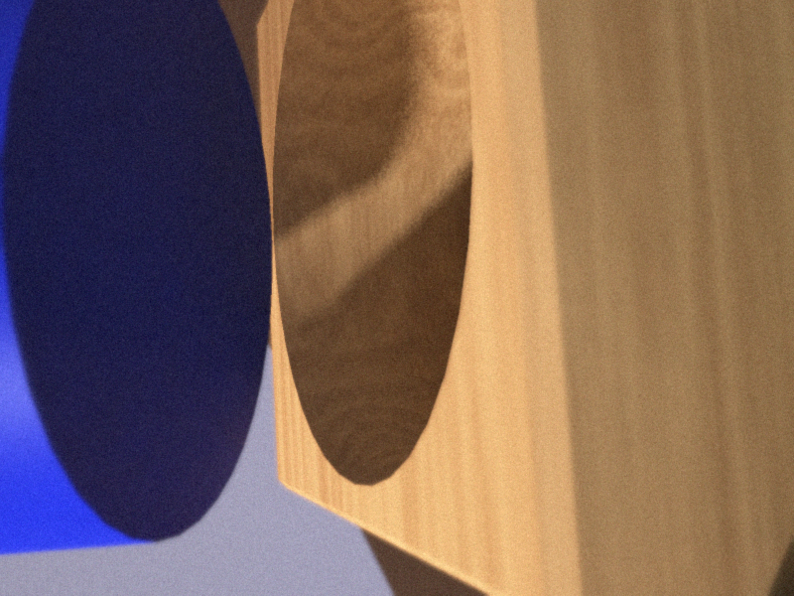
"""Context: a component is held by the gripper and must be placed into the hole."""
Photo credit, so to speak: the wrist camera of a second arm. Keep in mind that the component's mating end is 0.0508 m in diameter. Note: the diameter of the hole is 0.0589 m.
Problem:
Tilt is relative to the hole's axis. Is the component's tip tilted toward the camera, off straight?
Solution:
Yes.

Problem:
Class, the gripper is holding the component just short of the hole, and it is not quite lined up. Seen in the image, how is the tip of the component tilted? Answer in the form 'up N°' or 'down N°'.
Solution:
up 3°

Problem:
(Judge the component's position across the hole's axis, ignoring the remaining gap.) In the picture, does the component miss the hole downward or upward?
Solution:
It misses downward in the picture.

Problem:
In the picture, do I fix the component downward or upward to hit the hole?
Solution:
Fix it upward in the picture.

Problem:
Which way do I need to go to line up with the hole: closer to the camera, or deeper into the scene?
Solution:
Deeper into the scene.

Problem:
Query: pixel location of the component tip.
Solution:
(187, 238)

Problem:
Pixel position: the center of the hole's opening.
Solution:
(338, 190)

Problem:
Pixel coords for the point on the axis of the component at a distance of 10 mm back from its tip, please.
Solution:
(80, 240)

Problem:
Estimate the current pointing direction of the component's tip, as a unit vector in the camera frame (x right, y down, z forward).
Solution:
[0.99, -0.01, -0.13]

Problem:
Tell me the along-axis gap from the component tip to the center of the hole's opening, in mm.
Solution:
16

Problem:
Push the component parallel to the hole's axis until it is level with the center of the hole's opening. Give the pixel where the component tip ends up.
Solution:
(357, 239)

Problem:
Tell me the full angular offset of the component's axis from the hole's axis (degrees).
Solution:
30
